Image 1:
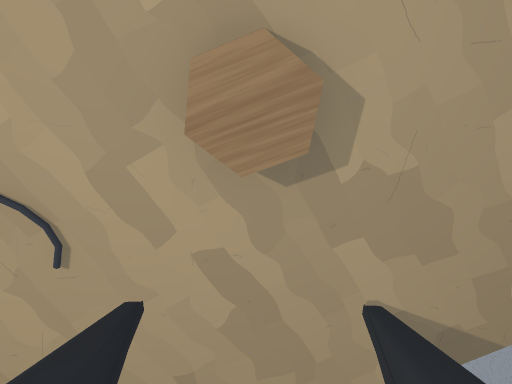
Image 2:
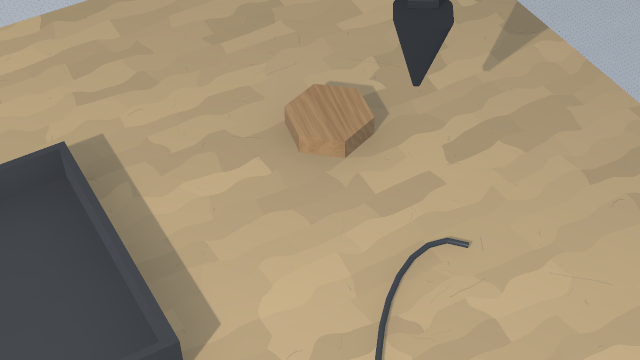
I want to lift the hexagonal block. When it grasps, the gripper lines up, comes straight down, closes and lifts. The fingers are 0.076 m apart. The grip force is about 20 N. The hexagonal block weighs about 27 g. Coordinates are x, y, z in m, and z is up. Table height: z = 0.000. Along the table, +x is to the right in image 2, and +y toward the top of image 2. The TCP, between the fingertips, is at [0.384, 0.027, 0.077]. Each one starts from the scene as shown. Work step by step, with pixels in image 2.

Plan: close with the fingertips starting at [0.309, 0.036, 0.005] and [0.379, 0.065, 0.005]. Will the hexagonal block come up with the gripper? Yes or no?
Open fingertips: [304, 115] and [399, 88]
Their height above the table: 0.005 m
Way in: a finger hits the hexagonal block at [304, 105].
Answer: No

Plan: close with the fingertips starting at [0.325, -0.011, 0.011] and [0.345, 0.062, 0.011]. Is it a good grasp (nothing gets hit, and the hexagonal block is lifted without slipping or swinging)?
Open fingertips: [326, 154] and [353, 85]
Their height above the table: 0.011 m
Way in: clear.
The fingers overlap it by 0.005 m from their tips.
Width at the pads: 0.056 m
Once gripped, the pads press on it about 5° from head-on.
Weight: about 27 g
Center of mass: [329, 120], 0.008 m horizontally from the middle of where it's gripped
The pads can hold that.
Answer: Yes

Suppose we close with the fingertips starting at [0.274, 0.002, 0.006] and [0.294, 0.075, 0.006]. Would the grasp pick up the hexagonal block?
Open fingertips: [252, 147] and [284, 79]
Their height above the table: 0.006 m
Way in: clear.
Between the pads: nothing. They close 0.010 m to the side of it.
Answer: No

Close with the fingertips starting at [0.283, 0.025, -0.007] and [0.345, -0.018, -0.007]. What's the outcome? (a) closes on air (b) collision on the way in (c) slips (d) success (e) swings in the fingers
Open fingertips: [267, 137] and [355, 180]
Their height above the table: -0.007 m
Way in: a finger hits the table at [354, 176].
Answer: b

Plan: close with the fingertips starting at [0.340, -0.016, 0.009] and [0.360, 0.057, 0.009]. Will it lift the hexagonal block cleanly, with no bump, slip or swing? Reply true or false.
Open fingertips: [349, 161] and [374, 91]
Their height above the table: 0.009 m
Way in: clear.
The fingers overlap it by 0.007 m from their tips.
They meet a corner or a slope.
That's too steep for friction to hold.
Answer: false
